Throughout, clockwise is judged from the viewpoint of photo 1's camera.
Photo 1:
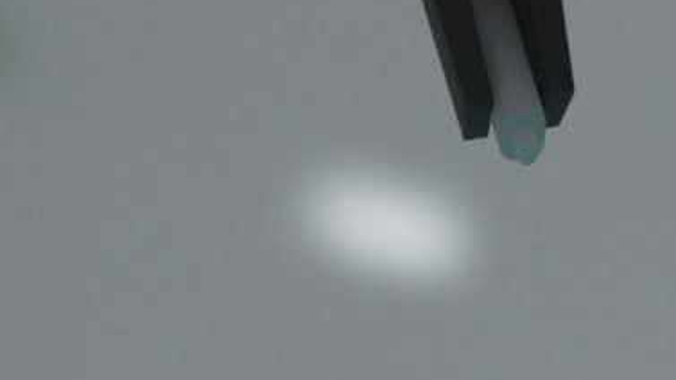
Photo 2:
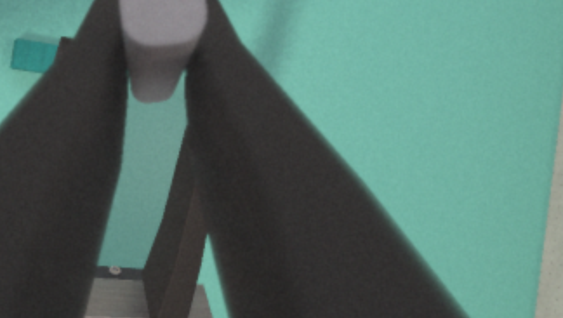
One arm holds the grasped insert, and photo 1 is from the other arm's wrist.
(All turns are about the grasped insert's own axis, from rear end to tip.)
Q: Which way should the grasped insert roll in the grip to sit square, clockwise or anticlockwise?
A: Anticlockwise
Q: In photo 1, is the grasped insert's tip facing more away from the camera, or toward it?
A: Toward
